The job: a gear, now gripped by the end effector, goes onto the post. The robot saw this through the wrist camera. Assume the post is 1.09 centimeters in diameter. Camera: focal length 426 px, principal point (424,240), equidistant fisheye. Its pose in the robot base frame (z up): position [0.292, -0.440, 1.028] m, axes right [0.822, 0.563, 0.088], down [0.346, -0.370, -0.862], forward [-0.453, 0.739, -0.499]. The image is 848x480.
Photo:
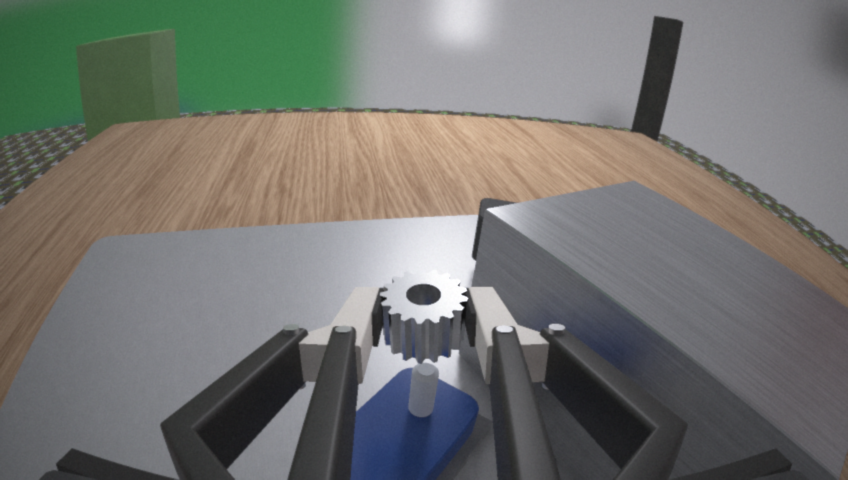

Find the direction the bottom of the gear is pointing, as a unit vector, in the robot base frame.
[0.06, 0.06, -1.00]
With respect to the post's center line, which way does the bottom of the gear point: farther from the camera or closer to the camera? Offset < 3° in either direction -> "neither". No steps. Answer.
neither
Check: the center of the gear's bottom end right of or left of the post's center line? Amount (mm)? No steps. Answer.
left, 2.7 mm
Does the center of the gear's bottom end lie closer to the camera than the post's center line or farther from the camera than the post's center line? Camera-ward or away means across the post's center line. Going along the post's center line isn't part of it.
farther
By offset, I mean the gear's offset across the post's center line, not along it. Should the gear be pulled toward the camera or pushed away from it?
pulled
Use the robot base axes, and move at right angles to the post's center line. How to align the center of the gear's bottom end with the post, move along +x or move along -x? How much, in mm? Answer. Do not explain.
+x, 4.0 mm
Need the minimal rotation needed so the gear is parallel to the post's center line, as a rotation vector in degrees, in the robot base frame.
[-4, 4, 0]
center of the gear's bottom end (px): (423,334)
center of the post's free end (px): (426,368)
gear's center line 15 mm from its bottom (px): (423,304)
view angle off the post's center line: 43°
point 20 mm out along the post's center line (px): (431,332)
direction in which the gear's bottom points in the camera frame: [0.00, 0.86, 0.51]
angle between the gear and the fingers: 71°
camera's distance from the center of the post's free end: 17.2 cm
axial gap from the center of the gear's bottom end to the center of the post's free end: 15.6 mm
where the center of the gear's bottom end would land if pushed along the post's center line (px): (420,362)
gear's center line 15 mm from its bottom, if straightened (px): (427,303)
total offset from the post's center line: 4.3 mm
